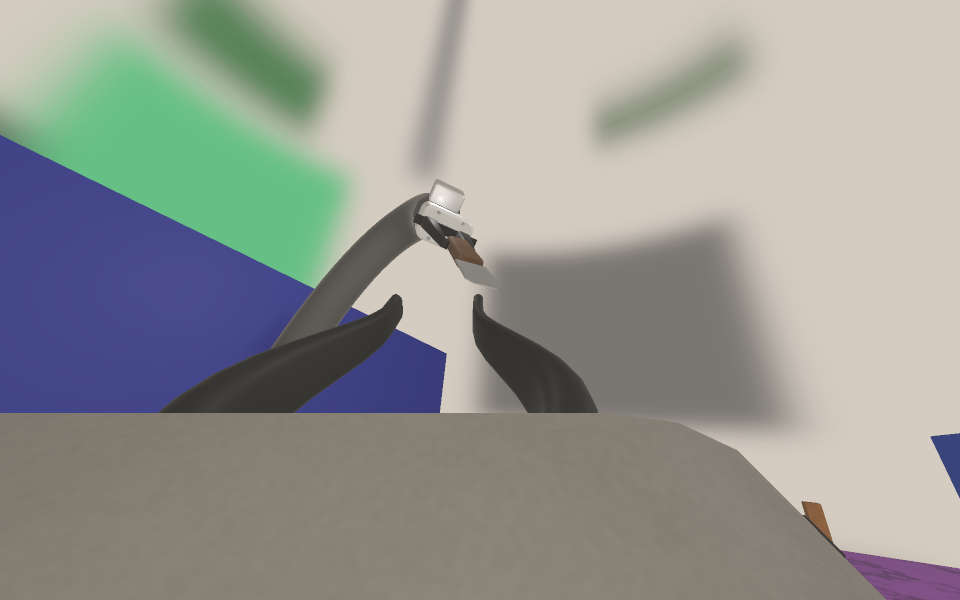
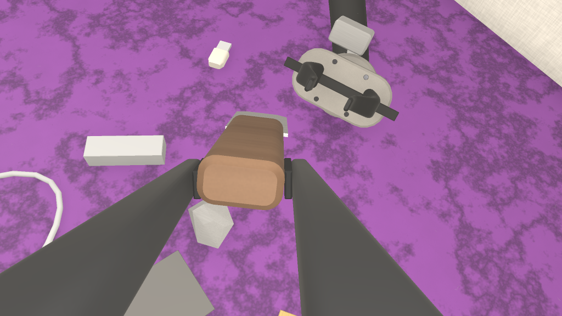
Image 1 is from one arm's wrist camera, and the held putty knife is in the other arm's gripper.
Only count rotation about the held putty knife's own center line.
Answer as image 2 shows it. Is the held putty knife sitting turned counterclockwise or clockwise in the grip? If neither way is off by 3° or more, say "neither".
clockwise

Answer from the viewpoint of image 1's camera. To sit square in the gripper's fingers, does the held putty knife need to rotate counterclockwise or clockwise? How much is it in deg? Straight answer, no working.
7° clockwise

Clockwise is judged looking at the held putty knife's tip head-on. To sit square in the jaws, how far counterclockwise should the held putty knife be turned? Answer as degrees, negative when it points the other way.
-7

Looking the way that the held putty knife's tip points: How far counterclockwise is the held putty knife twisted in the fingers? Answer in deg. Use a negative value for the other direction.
-7
